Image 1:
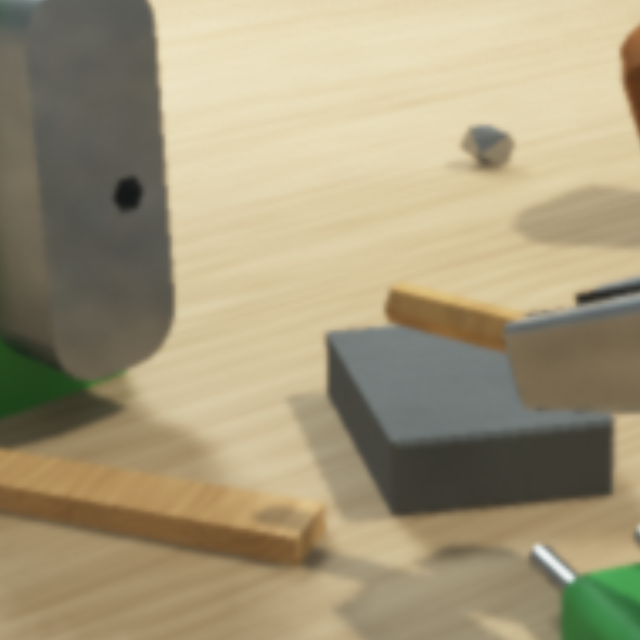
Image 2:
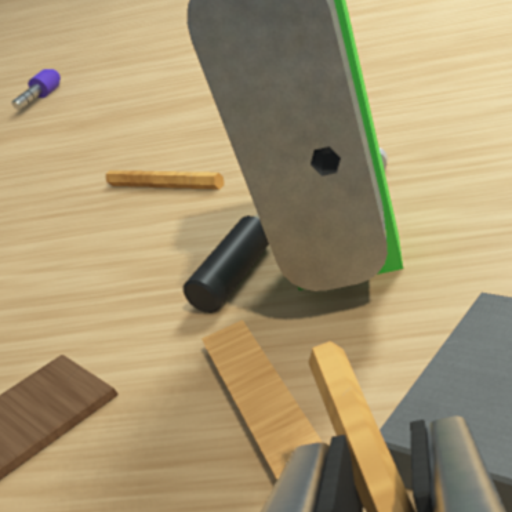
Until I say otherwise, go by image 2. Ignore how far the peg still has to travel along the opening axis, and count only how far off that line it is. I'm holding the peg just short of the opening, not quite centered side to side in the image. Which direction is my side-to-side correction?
Leftward.
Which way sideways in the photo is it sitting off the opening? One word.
right
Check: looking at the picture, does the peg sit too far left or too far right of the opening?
Too far right
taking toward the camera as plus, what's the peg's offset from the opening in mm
-7 mm
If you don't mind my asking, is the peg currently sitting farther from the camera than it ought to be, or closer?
farther
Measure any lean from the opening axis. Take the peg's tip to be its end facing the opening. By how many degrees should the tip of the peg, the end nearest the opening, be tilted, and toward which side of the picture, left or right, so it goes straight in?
15° to the right
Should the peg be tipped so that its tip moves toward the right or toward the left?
Its tip should move toward the right.
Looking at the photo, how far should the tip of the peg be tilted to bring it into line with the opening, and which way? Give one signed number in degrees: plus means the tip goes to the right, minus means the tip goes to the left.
15°
